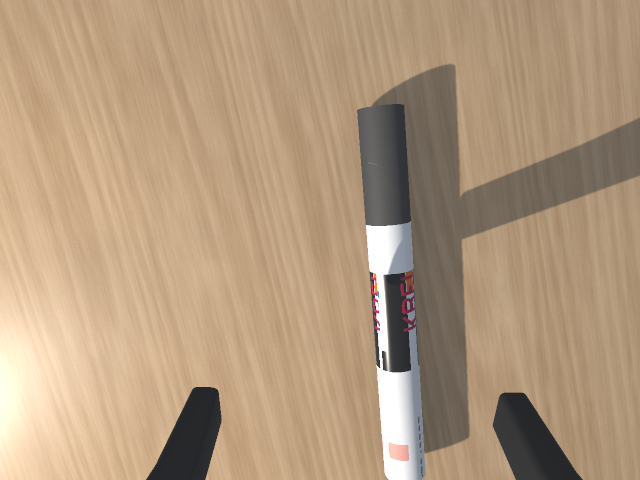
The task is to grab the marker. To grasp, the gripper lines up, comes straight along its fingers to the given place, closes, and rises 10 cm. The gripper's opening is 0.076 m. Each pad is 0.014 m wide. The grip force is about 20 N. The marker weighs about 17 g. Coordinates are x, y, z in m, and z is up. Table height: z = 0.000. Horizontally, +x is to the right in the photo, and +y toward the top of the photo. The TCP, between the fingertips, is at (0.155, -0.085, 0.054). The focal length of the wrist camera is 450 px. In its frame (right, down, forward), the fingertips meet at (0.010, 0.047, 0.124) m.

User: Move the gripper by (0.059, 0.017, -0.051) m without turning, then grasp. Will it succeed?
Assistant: No

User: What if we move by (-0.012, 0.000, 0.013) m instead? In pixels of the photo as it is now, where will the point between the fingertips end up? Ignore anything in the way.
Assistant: (314, 437)

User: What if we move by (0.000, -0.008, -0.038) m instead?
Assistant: (349, 372)

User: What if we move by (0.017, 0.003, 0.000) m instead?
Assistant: (421, 397)

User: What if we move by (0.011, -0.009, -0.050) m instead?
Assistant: (376, 361)
